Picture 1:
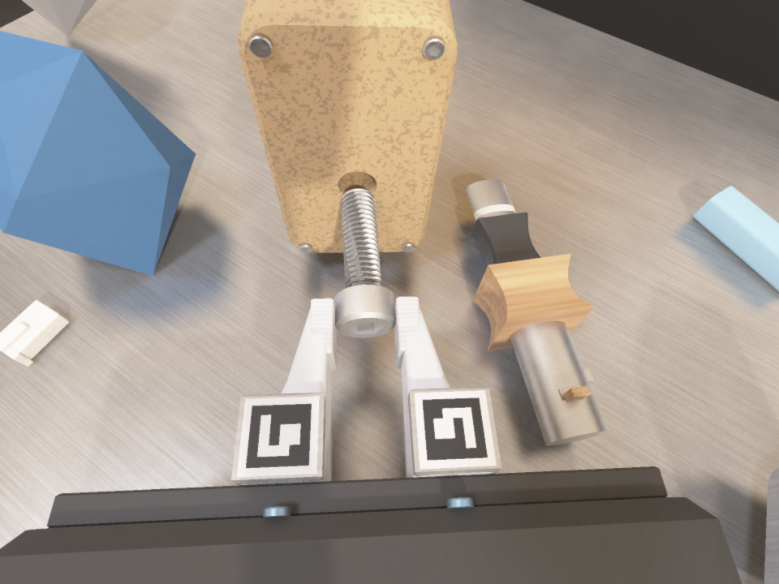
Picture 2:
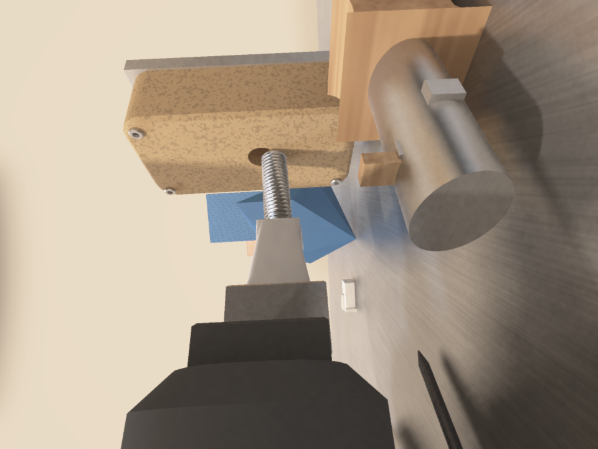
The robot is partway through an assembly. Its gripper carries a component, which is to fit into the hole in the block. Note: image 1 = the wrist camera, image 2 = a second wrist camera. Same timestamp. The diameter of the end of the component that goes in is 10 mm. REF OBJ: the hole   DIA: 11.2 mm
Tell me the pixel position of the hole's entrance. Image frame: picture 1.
(357, 185)
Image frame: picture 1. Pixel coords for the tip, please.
(358, 198)
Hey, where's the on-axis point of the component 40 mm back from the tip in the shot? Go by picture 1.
(365, 323)
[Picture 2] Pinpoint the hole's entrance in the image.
(262, 157)
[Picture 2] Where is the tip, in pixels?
(273, 158)
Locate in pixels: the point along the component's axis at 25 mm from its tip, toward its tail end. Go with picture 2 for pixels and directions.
(277, 211)
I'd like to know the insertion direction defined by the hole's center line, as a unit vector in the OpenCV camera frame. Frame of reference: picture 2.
[-0.06, -0.87, 0.48]
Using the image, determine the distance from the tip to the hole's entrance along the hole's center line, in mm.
0.9 mm
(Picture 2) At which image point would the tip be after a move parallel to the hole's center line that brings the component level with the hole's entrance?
(273, 156)
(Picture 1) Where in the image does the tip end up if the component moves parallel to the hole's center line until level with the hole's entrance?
(358, 196)
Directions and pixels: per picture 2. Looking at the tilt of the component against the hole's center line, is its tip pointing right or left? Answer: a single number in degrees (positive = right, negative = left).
-2
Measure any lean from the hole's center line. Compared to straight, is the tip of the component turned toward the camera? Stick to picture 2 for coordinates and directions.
No
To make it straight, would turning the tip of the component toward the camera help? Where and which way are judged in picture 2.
Yes
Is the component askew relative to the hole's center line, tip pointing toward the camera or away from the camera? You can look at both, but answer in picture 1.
Toward
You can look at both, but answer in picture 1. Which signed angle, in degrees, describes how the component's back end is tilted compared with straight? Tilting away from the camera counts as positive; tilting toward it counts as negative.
+2°
